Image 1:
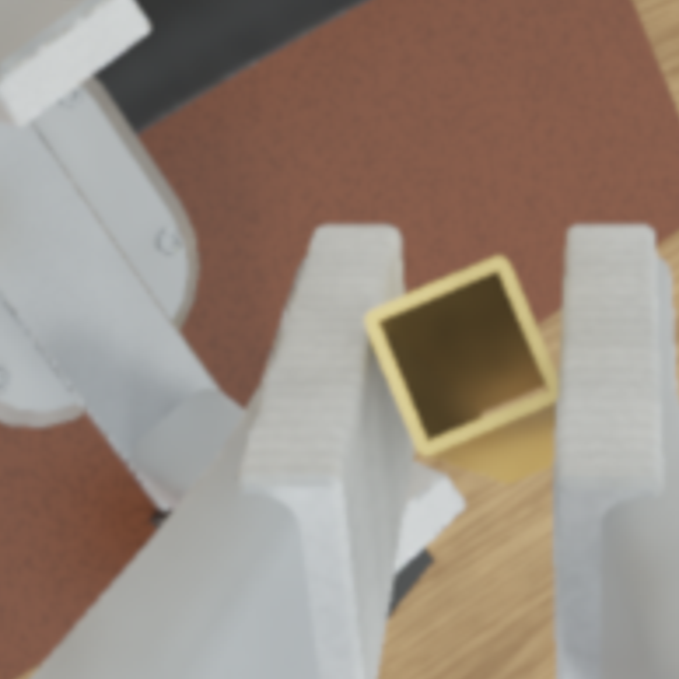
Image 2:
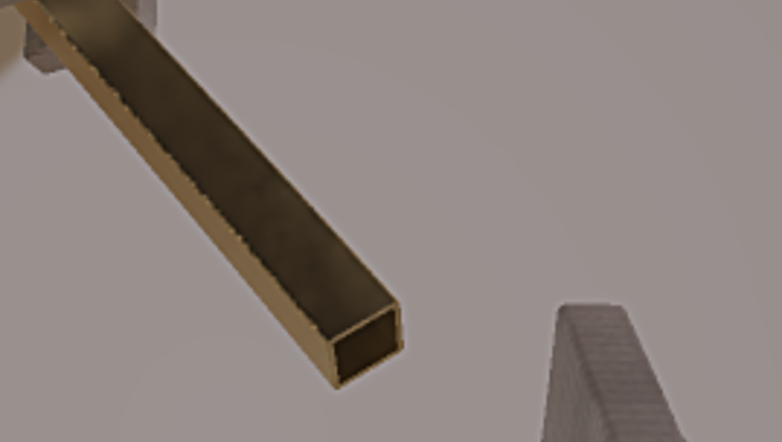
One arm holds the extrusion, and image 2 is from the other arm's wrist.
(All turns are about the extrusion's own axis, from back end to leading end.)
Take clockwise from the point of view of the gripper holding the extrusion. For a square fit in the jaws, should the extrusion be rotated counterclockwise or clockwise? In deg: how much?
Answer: clockwise, 23 degrees
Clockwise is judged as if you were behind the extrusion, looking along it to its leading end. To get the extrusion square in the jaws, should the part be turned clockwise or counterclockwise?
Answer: clockwise
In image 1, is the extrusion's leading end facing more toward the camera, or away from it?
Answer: away
